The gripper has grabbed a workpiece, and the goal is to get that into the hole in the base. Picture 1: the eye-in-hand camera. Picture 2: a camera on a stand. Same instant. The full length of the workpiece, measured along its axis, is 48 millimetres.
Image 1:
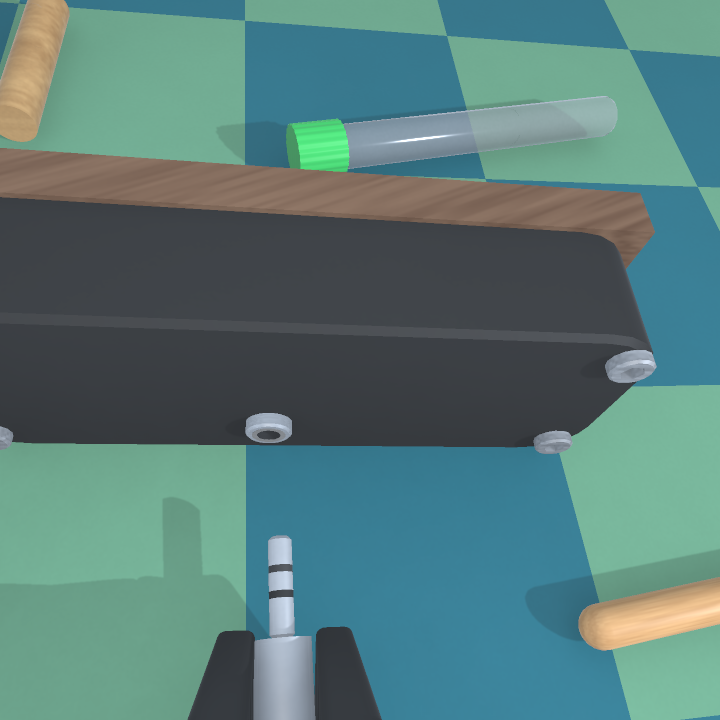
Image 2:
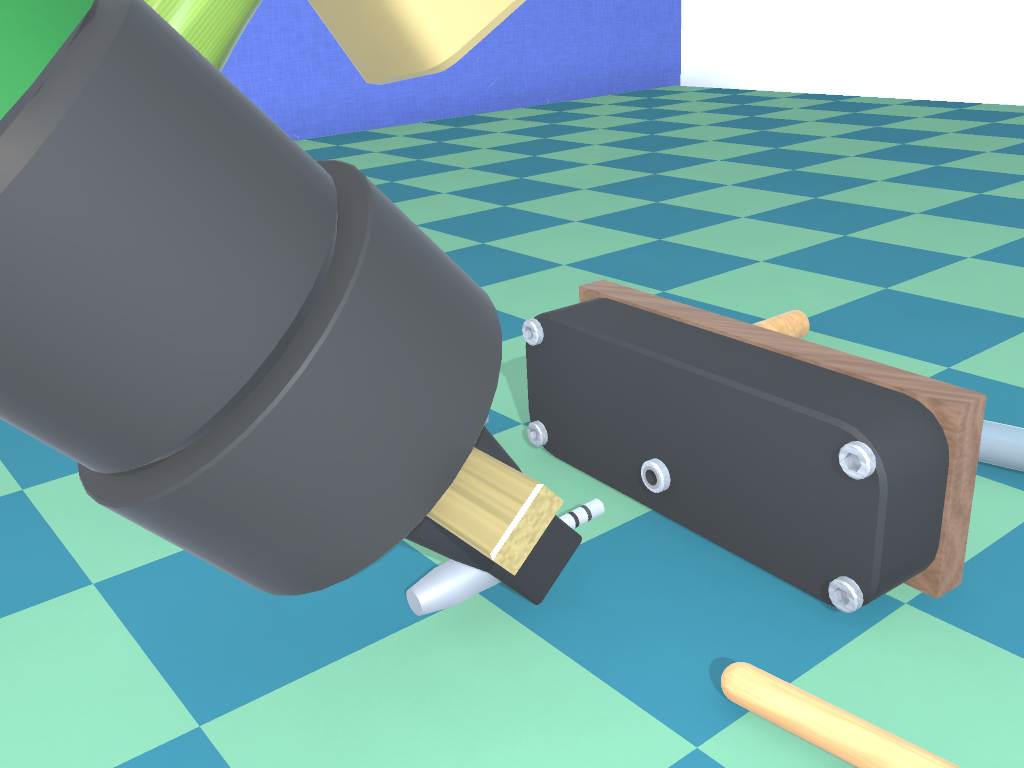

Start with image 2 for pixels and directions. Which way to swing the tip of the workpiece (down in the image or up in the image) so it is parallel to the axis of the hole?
Down
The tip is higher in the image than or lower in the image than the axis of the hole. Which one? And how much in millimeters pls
1.4 mm lower
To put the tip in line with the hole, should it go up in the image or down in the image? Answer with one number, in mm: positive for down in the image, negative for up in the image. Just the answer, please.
-1.4
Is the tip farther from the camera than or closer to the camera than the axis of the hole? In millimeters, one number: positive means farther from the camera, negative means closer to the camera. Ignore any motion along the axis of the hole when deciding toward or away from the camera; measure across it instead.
-1.5
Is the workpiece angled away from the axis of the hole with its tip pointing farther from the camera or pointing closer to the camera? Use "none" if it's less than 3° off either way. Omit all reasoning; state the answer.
none
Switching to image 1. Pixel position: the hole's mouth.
(268, 435)
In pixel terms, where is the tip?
(279, 537)
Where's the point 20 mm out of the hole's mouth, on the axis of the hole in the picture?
(265, 561)
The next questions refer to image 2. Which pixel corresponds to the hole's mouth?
(651, 477)
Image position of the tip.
(600, 505)
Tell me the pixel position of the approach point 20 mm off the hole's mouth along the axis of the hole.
(581, 506)
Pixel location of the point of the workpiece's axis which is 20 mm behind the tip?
(528, 543)
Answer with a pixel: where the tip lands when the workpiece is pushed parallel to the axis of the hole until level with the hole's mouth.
(657, 481)
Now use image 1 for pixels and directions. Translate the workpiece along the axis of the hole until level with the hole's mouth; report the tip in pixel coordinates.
(281, 435)
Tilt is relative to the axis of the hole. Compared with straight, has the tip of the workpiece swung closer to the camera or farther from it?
closer
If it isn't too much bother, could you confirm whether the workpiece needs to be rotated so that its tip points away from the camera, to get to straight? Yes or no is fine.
Yes
